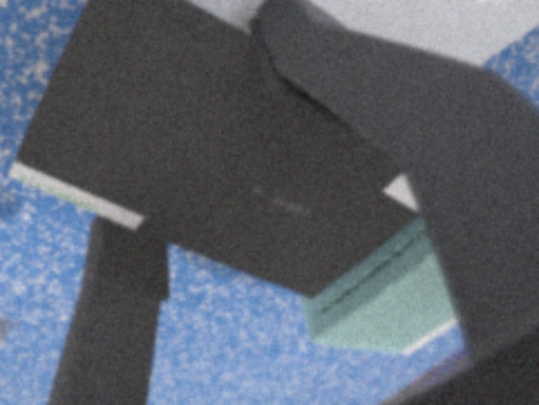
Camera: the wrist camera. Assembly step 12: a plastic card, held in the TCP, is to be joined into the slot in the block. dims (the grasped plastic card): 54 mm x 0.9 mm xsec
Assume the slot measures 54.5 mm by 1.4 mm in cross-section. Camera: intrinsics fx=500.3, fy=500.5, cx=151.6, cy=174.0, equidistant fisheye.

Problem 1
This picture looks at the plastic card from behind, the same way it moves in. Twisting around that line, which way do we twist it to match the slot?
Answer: Counterclockwise.
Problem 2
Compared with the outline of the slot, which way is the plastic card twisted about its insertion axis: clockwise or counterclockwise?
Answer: It's twisted clockwise.
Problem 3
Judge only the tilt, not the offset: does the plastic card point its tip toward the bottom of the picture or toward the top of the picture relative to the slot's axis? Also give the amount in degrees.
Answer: Down, 6°
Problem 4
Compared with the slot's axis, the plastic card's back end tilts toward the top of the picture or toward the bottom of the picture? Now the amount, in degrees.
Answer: Up, 6°
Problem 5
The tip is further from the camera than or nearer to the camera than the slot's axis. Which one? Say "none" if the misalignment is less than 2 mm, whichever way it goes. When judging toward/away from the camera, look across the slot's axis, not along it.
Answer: Nearer
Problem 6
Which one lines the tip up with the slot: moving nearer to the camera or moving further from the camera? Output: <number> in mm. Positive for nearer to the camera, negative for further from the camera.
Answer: -4.1
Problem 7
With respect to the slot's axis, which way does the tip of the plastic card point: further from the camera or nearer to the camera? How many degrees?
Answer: Nearer, 6°
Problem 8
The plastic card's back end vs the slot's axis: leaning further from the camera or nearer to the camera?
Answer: Further
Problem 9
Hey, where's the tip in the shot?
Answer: (382, 244)
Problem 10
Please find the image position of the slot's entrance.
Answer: (387, 260)
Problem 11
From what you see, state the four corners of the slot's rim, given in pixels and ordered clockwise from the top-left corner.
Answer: (321, 308), (459, 196), (461, 200), (322, 312)
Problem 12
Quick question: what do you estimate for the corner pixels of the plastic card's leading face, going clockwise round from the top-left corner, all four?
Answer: (315, 294), (459, 178), (460, 181), (315, 296)
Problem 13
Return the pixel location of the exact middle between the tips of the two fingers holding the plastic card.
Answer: (201, 141)
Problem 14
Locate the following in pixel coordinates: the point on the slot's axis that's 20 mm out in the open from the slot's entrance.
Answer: (336, 245)
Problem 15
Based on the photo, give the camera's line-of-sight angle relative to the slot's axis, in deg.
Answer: 40°
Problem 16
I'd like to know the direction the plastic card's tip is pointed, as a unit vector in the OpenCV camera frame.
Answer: [0.88, 0.40, 0.26]
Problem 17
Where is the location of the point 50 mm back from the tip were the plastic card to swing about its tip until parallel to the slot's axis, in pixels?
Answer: (215, 189)
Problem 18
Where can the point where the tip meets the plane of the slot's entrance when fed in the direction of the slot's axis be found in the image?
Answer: (402, 251)
